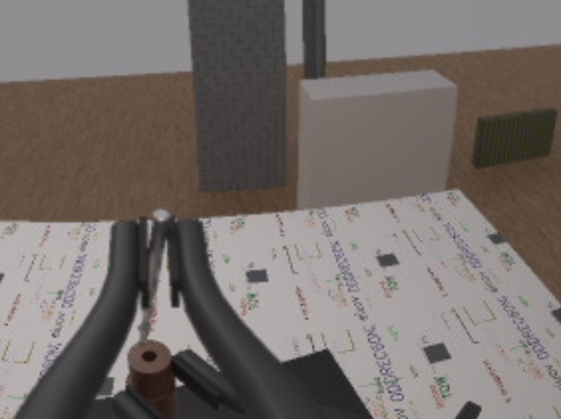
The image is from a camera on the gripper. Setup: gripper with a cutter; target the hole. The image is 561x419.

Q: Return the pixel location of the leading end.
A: x=141, y=344
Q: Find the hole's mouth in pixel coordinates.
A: x=149, y=356
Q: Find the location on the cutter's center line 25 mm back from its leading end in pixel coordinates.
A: x=149, y=293
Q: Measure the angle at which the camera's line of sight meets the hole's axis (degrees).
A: 36°
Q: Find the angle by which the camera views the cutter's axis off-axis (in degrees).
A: 34°
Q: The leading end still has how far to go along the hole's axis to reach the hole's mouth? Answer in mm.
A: 9.4 mm
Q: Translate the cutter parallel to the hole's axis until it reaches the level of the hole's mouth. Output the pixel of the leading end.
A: x=142, y=361
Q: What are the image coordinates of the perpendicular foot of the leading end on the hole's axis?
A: x=148, y=338
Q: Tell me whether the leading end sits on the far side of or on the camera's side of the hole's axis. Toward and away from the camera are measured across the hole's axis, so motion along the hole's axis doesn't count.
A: camera's side
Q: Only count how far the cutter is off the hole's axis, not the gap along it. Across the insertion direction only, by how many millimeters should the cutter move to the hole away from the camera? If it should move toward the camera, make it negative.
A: +2.2 mm
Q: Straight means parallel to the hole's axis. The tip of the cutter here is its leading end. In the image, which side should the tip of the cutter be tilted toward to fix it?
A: Right
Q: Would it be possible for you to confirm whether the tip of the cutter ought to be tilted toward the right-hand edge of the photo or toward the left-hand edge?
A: It ought to be tilted toward the right-hand edge.
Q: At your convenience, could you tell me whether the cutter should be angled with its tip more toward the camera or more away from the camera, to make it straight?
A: Toward
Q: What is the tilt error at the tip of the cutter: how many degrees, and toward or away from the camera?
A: 4° away from the camera
